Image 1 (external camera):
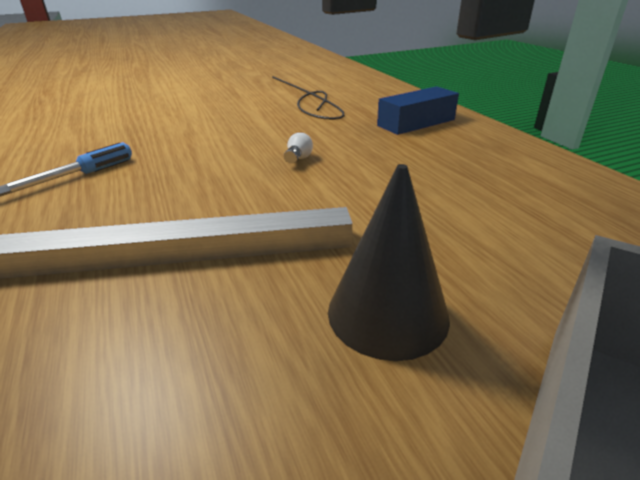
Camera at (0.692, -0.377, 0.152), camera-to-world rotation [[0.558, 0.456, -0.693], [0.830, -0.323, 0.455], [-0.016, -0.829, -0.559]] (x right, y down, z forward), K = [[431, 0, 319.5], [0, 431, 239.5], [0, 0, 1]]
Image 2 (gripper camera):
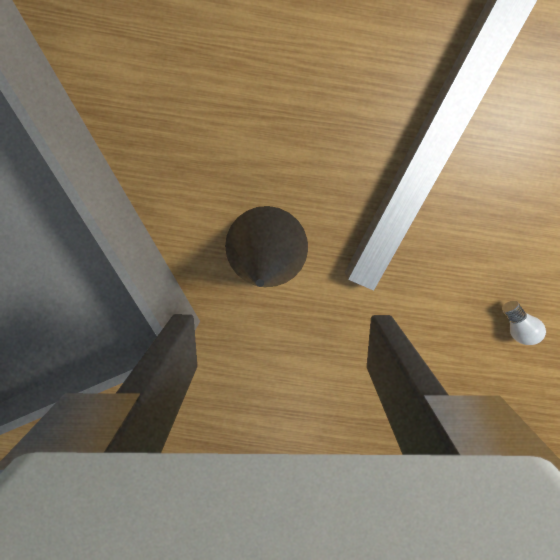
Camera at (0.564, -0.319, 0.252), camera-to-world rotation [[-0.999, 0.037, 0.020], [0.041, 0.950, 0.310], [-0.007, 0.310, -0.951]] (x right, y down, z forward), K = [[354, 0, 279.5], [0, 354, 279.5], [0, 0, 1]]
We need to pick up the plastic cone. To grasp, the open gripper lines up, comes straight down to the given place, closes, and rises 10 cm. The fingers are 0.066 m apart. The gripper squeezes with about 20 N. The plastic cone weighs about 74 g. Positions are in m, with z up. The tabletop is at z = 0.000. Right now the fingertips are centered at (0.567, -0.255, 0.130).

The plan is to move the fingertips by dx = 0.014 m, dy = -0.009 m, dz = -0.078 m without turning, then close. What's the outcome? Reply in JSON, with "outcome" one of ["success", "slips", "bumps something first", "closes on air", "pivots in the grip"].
{"outcome": "success"}
